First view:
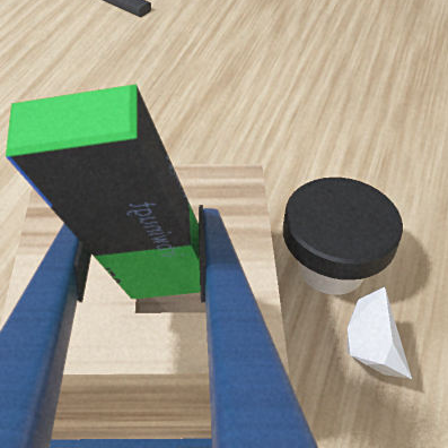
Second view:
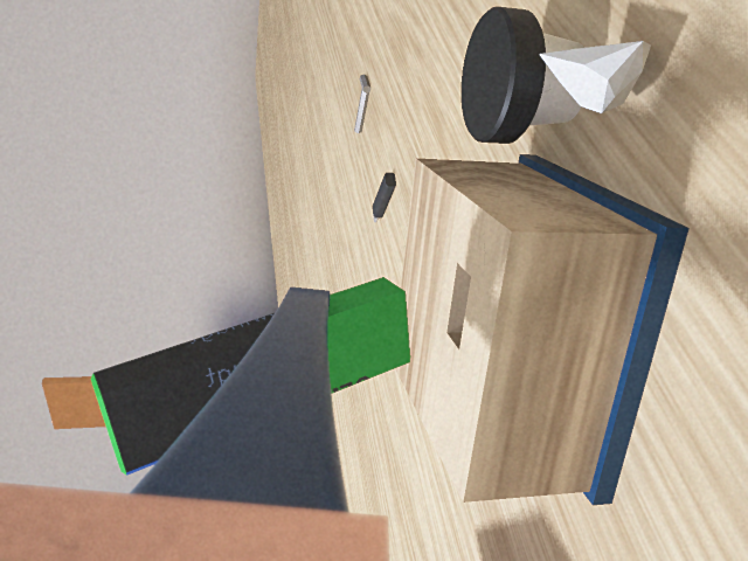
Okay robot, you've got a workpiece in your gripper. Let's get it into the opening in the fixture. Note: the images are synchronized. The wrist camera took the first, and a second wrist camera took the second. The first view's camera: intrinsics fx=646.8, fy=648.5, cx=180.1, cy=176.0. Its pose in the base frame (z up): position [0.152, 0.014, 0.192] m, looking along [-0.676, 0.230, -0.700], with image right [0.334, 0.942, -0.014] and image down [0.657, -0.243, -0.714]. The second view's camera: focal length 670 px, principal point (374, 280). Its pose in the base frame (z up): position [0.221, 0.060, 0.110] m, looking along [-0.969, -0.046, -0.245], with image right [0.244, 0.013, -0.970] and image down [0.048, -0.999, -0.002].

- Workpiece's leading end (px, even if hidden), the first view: (172, 277)
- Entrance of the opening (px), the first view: (174, 296)
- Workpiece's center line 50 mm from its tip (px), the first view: (112, 184)
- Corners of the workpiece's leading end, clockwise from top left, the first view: (135, 265), (209, 257), (211, 289), (135, 296)
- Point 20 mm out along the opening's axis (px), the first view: (172, 250)
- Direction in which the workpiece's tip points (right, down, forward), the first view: [0.21, 0.47, 0.86]
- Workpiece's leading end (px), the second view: (399, 318)
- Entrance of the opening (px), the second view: (458, 306)
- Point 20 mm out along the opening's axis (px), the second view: (386, 306)
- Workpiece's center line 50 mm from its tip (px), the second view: (208, 388)
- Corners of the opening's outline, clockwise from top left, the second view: (457, 262), (471, 277), (459, 350), (446, 332)
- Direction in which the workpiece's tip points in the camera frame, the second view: [0.86, -0.29, 0.41]
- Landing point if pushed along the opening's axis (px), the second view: (467, 317)
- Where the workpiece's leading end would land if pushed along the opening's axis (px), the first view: (174, 319)
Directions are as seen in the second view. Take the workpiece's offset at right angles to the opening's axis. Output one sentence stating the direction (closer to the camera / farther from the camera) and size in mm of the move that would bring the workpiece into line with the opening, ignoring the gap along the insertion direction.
Move it 6.4 mm farther from the camera.
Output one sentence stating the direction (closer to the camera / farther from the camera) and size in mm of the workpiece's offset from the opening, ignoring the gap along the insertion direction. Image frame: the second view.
The workpiece is 6.4 mm closer to the camera.
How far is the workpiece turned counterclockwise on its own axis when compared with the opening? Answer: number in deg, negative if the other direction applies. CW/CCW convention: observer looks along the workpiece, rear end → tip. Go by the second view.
0
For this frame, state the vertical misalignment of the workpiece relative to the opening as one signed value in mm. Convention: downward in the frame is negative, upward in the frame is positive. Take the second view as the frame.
-3.1 mm
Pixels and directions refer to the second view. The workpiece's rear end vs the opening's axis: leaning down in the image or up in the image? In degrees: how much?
Down, 17 degrees
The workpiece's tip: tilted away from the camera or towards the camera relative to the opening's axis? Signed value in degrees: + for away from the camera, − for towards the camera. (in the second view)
+11
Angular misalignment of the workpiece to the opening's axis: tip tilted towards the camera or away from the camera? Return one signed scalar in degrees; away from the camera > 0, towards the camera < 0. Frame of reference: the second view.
+11
